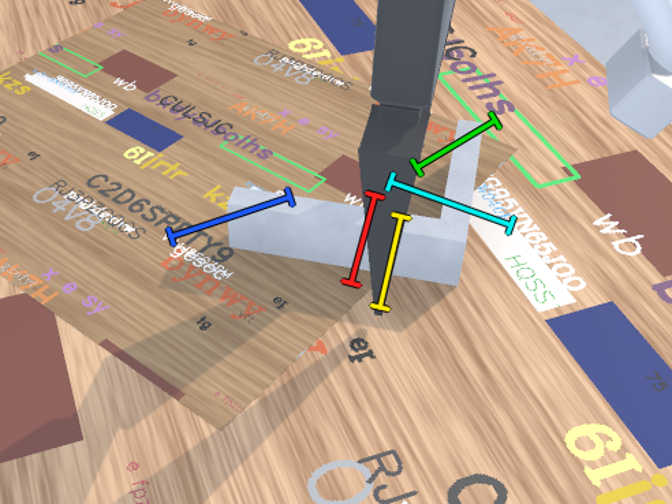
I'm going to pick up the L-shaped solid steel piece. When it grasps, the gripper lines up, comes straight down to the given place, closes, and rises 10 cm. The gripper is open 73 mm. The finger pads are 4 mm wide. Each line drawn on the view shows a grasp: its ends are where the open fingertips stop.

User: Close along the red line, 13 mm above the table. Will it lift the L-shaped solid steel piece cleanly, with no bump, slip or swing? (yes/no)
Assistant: yes
